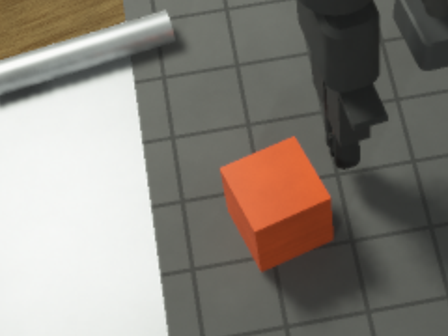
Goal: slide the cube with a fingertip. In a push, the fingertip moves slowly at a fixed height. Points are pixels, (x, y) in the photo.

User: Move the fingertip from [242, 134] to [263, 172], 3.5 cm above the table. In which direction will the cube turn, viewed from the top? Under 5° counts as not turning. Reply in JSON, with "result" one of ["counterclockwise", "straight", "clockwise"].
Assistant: {"result": "straight"}
